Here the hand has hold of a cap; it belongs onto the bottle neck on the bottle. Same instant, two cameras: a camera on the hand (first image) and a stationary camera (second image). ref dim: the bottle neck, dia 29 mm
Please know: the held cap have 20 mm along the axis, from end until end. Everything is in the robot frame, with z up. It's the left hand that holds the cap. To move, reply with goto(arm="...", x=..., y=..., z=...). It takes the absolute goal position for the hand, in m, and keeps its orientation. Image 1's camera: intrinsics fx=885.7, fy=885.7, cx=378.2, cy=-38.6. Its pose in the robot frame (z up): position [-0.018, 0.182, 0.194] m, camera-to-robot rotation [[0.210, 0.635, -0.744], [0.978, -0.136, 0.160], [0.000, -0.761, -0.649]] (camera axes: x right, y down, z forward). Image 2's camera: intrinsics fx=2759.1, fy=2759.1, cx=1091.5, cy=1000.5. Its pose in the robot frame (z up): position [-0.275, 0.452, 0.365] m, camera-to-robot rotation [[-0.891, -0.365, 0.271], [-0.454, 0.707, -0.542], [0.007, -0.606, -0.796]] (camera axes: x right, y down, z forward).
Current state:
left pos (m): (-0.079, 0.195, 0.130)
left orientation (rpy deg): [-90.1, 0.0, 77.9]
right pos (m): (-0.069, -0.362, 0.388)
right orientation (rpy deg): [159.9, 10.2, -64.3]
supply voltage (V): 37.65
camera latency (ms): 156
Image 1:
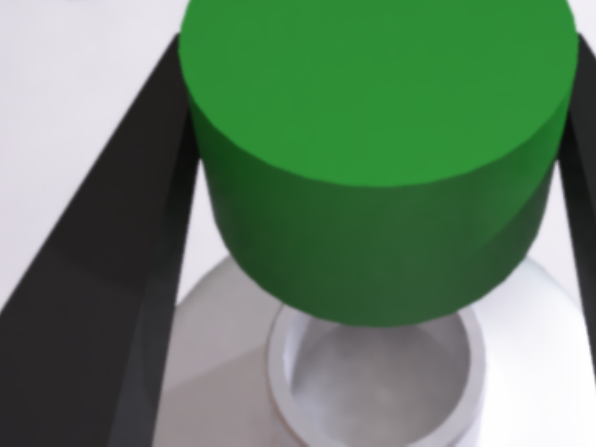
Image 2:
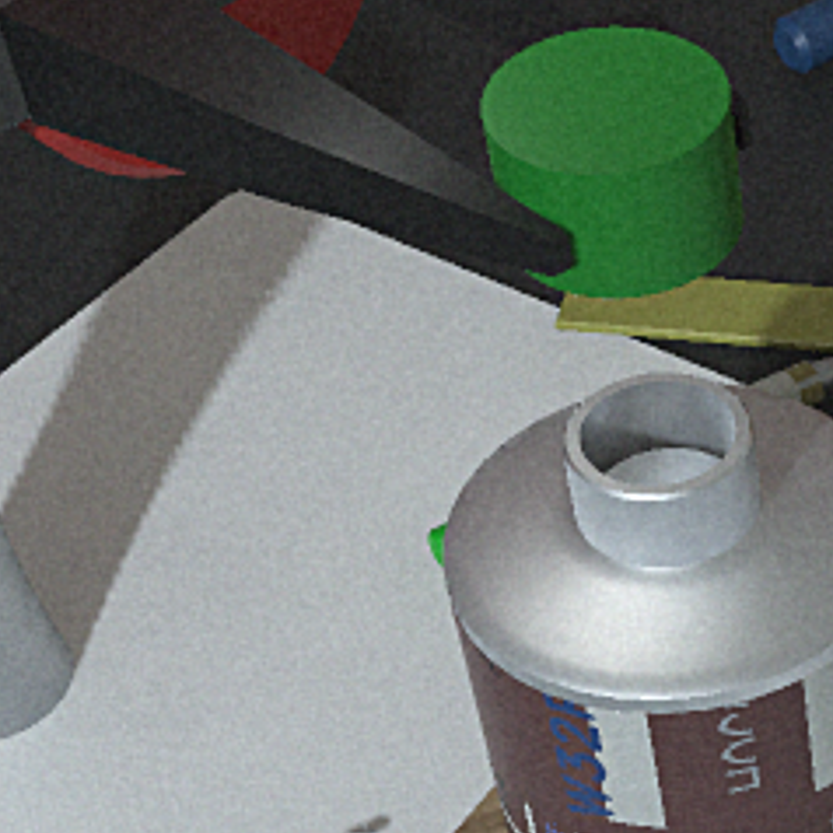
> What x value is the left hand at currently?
-0.079 m
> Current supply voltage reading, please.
37.65 V
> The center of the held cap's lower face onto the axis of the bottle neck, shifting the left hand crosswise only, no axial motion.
goto(arm="left", x=-0.079, y=0.195, z=0.130)
